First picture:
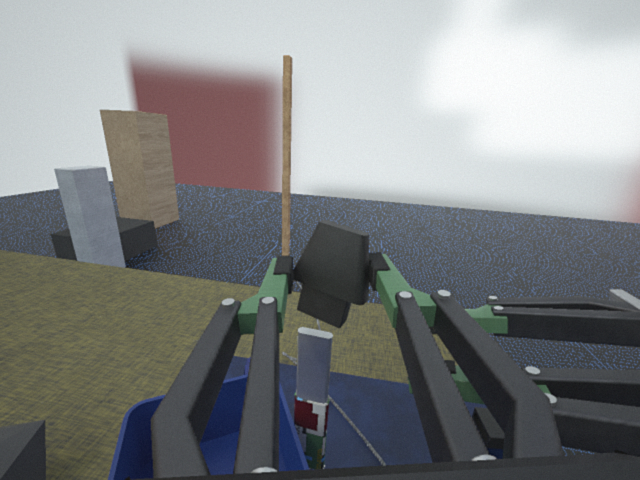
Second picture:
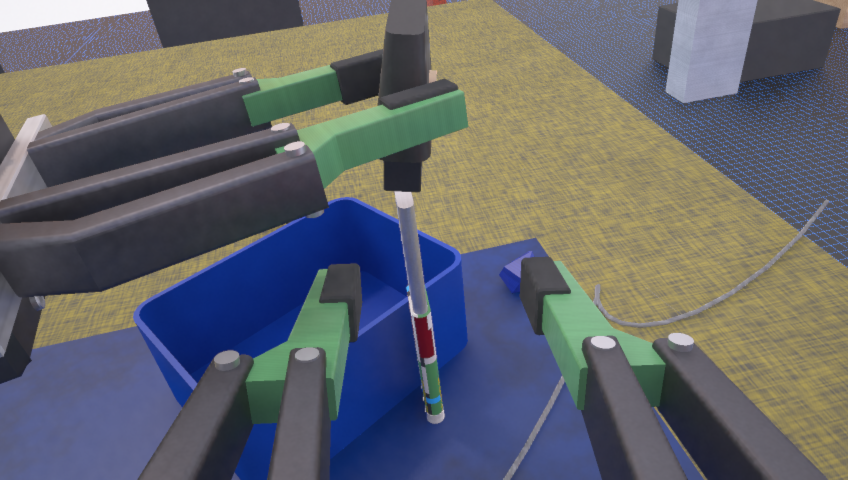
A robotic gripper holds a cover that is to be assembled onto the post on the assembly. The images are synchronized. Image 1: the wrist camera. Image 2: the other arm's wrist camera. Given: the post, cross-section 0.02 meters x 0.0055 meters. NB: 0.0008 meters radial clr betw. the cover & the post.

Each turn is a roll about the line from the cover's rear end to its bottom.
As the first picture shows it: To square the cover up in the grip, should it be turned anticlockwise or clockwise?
anticlockwise

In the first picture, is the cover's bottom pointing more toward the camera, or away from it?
away
